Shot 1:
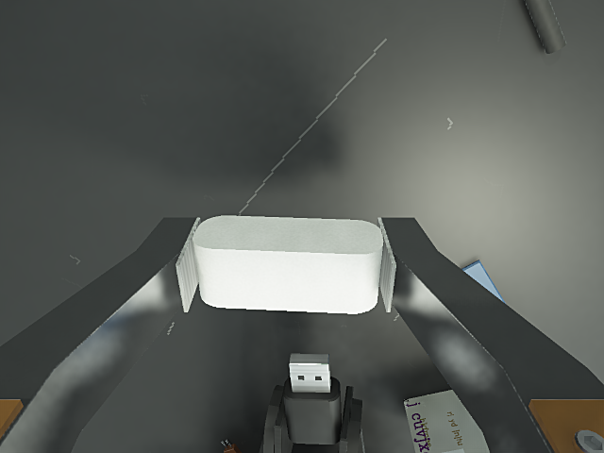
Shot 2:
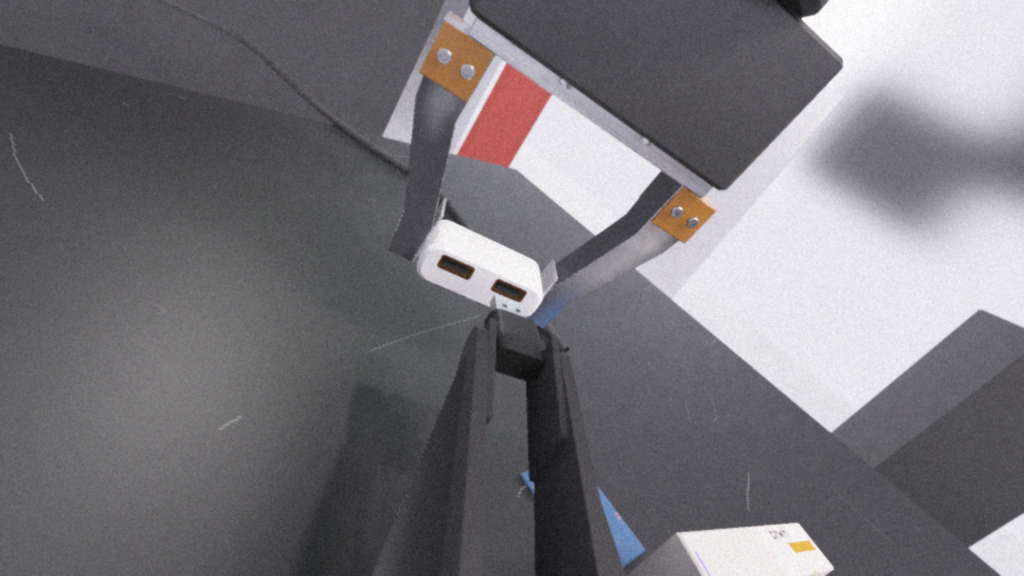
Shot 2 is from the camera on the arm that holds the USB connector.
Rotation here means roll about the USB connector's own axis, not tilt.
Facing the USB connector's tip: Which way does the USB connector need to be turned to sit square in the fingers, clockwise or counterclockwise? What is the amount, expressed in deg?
Clockwise, 6 degrees
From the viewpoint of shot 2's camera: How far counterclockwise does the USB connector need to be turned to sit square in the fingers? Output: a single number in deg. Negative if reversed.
6
